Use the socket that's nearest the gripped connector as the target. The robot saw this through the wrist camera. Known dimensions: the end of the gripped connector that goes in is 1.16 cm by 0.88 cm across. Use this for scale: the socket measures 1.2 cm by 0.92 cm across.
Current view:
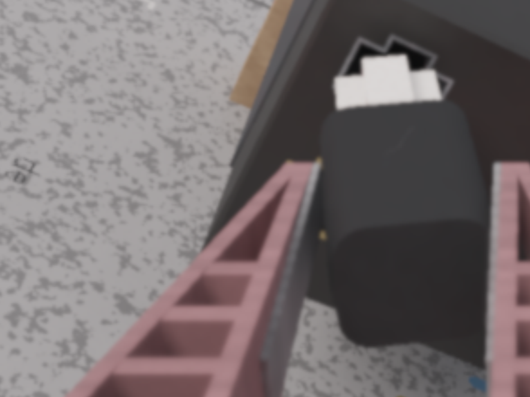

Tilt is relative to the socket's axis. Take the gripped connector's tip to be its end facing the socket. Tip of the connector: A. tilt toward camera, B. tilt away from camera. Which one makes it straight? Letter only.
A
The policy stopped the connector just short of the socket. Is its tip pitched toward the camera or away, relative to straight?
Its tip is pitched away from the camera.
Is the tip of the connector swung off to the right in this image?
No.
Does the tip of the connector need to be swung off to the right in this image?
Yes.
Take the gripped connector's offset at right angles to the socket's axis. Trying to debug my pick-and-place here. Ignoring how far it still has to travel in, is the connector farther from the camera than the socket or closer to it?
Closer
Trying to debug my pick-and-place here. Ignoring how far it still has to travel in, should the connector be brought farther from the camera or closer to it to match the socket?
Farther
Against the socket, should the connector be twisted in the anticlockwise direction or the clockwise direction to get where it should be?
clockwise
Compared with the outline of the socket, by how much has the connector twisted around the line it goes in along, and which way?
Anticlockwise, 28°.
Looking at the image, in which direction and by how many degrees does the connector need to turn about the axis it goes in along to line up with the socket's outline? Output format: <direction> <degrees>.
clockwise 28
